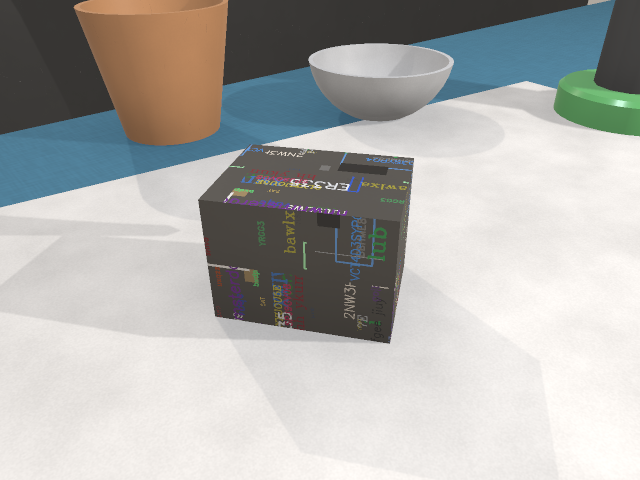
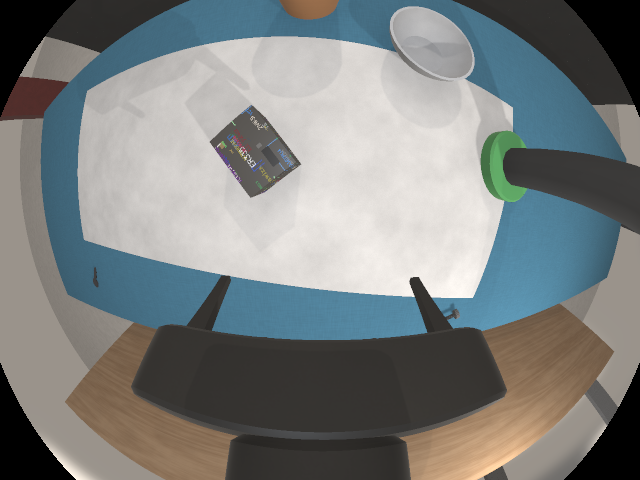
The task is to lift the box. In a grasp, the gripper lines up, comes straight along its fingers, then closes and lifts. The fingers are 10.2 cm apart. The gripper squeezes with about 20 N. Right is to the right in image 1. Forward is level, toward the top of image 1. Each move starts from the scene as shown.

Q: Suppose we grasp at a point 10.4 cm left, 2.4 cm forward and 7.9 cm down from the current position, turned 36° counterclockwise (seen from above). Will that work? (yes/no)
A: yes

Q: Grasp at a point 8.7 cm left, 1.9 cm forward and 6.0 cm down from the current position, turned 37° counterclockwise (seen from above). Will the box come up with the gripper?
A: No

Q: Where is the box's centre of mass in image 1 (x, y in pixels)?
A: (314, 237)

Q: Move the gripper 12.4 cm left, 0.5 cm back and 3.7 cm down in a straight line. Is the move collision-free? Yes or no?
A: Yes

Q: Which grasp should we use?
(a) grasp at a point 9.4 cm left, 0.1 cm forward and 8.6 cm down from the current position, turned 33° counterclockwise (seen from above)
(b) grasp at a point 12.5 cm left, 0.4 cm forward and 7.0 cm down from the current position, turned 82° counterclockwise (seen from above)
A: (a)

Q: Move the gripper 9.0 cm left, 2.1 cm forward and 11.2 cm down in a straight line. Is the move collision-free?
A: No.

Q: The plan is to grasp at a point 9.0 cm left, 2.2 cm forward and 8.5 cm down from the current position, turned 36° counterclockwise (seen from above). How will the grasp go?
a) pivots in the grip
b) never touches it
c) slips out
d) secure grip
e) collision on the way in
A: d

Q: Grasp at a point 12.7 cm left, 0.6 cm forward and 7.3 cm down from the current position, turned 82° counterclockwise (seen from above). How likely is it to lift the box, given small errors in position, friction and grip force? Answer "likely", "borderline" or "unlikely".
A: unlikely

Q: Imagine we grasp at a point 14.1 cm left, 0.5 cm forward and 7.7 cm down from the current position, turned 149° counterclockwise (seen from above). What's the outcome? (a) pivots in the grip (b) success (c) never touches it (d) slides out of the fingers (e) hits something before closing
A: e

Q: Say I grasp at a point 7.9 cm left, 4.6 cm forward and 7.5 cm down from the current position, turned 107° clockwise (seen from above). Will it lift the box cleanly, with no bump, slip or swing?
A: No

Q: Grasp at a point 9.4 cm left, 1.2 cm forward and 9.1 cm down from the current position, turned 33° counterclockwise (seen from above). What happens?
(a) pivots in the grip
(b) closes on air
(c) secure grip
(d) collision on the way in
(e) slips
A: c

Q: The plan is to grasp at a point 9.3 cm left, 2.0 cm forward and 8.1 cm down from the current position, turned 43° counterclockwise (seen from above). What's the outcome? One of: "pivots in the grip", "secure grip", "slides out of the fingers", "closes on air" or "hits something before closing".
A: secure grip

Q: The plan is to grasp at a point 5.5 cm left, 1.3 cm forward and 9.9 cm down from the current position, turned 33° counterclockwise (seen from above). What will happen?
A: The fingers miss it, and close on air.

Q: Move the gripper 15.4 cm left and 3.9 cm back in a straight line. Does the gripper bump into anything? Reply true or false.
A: false
